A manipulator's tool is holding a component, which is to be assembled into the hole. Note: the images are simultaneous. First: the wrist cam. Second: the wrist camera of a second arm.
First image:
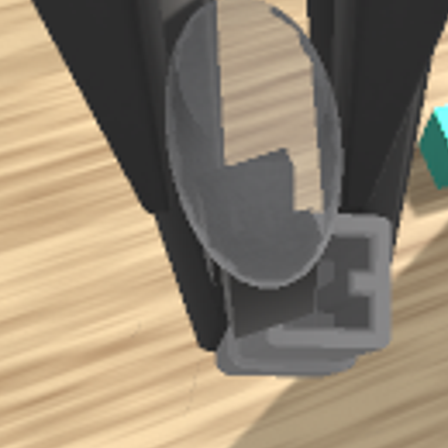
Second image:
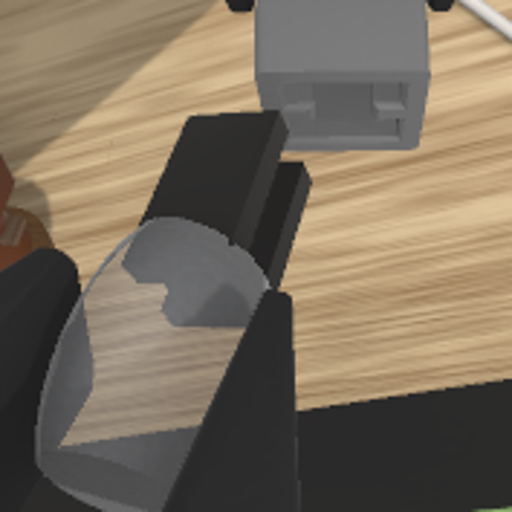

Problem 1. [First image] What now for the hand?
Swing the component's back end 13° right and 17° down in the image, pivoting on its tip. Turn it 18° clockwise, as seen from its back end. Shift the component 10.1 mm right and 2.3 mm up in the image. Then push it straight in.
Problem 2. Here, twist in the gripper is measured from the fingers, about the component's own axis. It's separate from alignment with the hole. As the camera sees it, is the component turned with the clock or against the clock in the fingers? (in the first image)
against
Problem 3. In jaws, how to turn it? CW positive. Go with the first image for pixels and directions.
+18°
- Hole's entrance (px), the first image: (329, 280)
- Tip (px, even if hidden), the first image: (260, 291)
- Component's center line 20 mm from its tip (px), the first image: (256, 205)
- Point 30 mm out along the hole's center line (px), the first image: (414, 230)
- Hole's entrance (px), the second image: (344, 115)
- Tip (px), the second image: (253, 147)
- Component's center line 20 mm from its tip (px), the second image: (196, 296)
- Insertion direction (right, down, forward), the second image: [-0.04, -0.97, 0.25]
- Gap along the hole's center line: 2.6 mm
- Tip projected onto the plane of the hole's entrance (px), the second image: (253, 126)
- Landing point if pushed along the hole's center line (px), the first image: (256, 294)
